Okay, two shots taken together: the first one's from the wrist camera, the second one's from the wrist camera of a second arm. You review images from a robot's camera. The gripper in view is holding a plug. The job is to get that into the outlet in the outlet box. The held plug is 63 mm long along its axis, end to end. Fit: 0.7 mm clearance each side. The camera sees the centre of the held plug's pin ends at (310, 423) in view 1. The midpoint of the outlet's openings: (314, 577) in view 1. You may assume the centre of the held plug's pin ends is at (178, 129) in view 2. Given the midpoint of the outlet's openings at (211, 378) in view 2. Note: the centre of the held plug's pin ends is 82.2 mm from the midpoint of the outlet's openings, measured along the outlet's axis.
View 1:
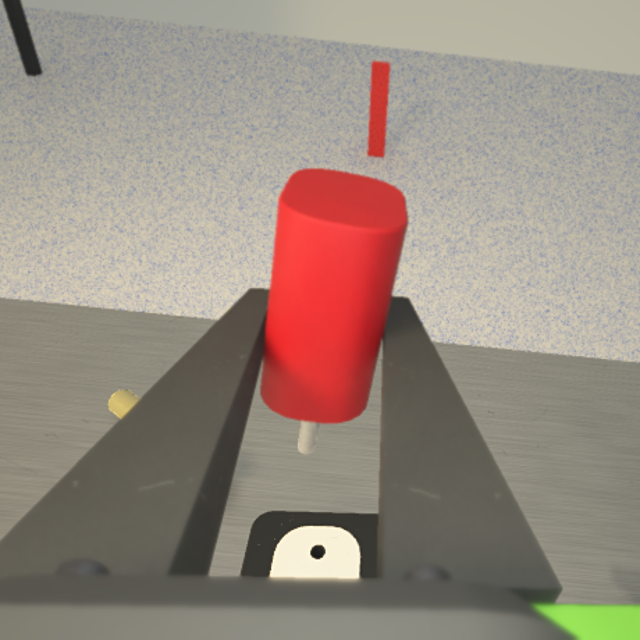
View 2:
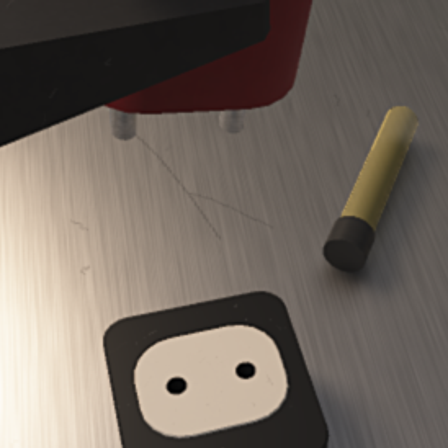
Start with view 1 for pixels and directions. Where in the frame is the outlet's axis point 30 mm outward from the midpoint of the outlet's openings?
(313, 532)
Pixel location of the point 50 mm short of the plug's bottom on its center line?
(338, 253)
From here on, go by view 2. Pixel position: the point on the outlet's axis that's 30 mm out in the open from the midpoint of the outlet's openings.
(201, 310)
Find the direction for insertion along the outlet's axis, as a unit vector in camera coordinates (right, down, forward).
[-0.06, 0.51, 0.86]
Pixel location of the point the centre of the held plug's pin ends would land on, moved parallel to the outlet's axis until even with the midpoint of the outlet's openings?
(213, 377)
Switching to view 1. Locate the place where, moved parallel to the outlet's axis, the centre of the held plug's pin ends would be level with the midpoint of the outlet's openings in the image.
(315, 575)
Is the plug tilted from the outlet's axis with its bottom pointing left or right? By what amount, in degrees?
left, 8°
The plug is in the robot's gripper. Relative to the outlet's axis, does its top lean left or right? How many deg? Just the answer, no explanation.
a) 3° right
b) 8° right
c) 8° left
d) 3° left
b
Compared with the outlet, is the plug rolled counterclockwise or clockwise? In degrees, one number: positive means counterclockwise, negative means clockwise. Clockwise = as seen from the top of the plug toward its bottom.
0
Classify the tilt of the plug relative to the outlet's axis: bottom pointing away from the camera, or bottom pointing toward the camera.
toward
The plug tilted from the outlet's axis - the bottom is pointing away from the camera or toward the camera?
toward
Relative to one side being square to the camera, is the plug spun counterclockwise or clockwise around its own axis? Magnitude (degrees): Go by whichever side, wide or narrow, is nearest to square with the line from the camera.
0°
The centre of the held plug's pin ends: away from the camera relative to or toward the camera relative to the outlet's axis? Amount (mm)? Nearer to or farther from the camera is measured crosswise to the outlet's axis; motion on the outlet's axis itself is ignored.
away, 0.6 mm
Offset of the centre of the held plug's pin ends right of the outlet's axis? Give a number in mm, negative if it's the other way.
+0.1
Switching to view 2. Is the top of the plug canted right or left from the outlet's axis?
right
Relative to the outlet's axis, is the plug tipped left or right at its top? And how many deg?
right, 8°
